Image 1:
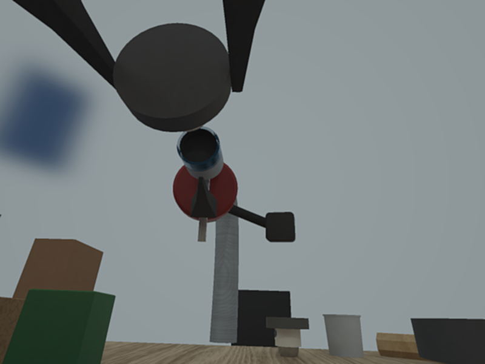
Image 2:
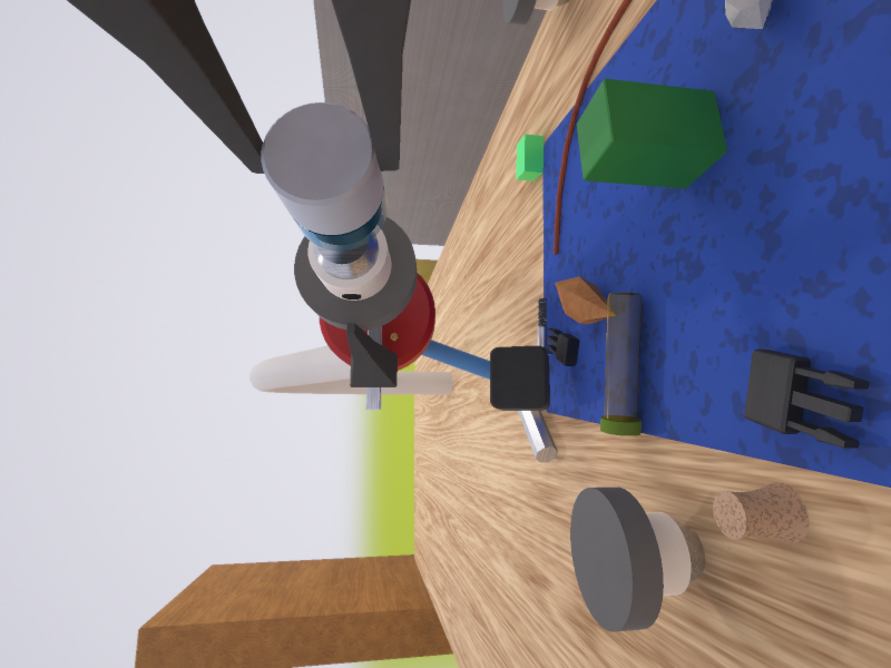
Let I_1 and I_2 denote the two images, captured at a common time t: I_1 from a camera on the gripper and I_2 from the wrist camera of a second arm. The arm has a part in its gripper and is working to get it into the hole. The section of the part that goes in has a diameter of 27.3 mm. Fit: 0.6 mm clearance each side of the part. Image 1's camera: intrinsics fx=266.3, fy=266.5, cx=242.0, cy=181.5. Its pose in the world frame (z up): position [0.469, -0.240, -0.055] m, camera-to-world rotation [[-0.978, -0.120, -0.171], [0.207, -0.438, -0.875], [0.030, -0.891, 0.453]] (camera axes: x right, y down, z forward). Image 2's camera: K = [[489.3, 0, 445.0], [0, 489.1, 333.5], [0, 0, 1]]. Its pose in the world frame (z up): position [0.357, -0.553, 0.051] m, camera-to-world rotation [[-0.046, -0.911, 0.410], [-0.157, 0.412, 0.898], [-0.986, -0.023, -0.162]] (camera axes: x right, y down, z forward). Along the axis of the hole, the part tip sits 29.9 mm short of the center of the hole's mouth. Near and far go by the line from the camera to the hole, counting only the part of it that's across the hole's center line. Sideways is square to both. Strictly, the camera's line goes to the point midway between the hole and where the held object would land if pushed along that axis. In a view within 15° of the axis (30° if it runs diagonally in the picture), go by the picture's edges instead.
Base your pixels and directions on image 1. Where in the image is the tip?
(190, 117)

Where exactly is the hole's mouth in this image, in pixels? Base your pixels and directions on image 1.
(198, 144)

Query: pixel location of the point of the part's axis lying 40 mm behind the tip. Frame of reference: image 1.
(174, 74)

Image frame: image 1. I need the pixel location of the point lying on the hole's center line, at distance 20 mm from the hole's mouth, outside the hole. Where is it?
(193, 131)

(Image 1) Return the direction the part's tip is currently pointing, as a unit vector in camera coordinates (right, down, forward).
[0.02, 0.32, 0.95]

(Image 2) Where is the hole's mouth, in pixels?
(341, 207)

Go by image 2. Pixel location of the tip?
(342, 239)

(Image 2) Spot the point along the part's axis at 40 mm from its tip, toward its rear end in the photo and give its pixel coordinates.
(357, 271)

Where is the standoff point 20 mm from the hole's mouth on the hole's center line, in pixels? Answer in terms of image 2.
(351, 230)

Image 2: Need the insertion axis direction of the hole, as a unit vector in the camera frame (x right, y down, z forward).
[0.02, -0.20, -0.98]

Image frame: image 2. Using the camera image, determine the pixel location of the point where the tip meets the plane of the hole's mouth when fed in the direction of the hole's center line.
(326, 205)

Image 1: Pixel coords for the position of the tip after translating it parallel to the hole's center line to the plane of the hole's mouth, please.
(198, 138)

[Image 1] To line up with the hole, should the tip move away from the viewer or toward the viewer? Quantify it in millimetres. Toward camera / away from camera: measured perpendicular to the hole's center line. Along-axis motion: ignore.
Toward, 5 mm

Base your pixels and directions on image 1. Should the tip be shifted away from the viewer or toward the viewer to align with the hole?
Toward

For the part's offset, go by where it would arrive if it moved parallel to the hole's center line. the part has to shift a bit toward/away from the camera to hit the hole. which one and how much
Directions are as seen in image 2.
toward, 3 mm

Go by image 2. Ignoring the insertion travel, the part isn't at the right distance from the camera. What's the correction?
Bring it closer to the camera.
